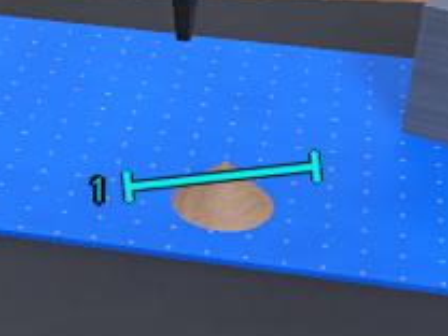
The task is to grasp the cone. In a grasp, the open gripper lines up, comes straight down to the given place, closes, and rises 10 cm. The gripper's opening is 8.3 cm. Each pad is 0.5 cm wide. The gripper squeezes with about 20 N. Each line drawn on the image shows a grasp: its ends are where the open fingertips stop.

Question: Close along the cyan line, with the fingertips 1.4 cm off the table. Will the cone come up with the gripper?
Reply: No
